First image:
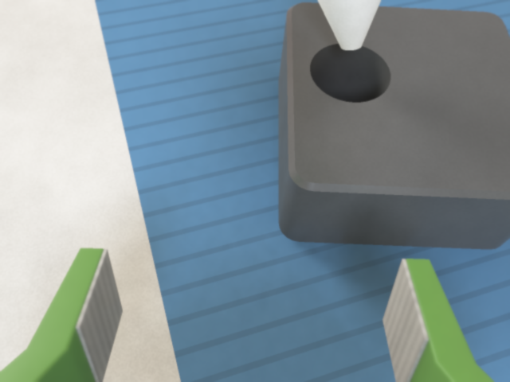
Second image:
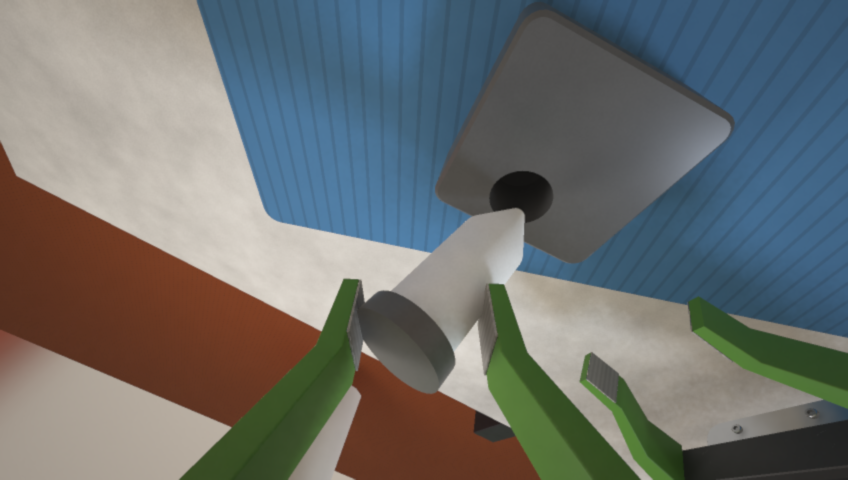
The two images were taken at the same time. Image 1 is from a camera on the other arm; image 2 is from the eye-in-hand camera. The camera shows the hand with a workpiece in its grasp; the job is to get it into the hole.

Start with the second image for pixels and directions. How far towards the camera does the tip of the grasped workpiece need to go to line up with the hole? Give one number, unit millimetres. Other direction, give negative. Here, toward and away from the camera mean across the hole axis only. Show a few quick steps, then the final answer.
The second image: tip at (517, 214), hole at (520, 198)
The first image: tip at (351, 46), hole at (350, 71)
Let g be the gap along the axis, d the offset away from the second image's camera, and s the offset to the right in the second image
s ≈ -1.4 mm
In the second image it looks 7.0 mm out along the axis: 0.53 g + 0.85 d + 0.01 s = 7.0
In the first image it looks 7.8 mm out along the axis: 0.72 g - 0.53 d - 0.44 s = 7.8
Solving: g = 11.0 mm, d = 1.4 mm
Final answer: 1.4
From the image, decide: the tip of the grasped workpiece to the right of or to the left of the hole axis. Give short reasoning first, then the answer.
Tip at (517, 214), hole at (520, 198)
Gap along the axis ≈ 11.0 mm
Pushed straight in, it lands at (517, 201)
Its miss has a component of 3.2 px to the left
Scale that way ≈ 2.25 px/mm
Offset = 3.2 / 2.25 = 1.4 mm
Final answer: left
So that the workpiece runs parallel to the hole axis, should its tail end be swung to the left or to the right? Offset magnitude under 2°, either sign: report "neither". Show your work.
Tip at (517, 214)
50 mm back along its center line: (454, 284)
If it were straight, that would be at (517, 303)
The difference has a component of 63.1 px to the left
At about 3.03 px/mm, that's 63.1 / 3.03 = 20.8 mm
Its tail end leans asin(20.8 / 50) = 25° that way, so its tip points to the right
Final answer: right
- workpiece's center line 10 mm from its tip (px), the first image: (350, 15)
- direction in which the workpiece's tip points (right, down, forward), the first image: [0.14, 0.80, 0.59]
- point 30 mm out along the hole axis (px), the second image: (520, 239)
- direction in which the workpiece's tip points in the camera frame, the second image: [0.61, -0.53, 0.59]
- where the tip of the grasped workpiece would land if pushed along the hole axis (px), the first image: (344, 70)
